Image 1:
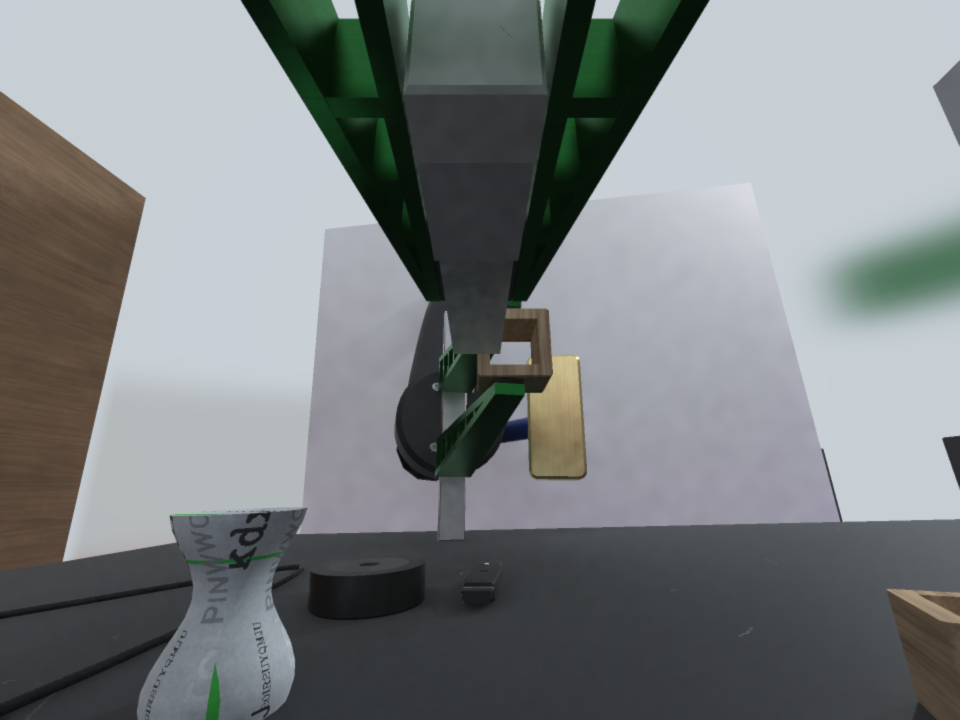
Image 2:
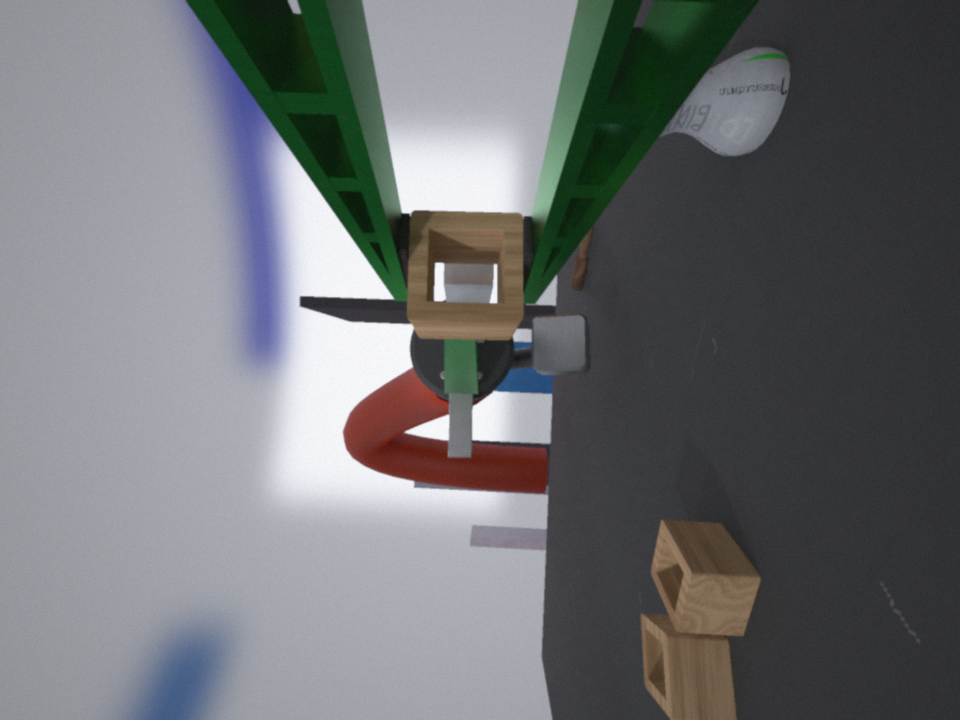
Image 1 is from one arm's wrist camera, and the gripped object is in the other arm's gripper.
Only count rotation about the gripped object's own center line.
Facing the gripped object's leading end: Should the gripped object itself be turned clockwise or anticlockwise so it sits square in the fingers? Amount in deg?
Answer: 0 degrees
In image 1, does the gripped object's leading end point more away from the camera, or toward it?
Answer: toward
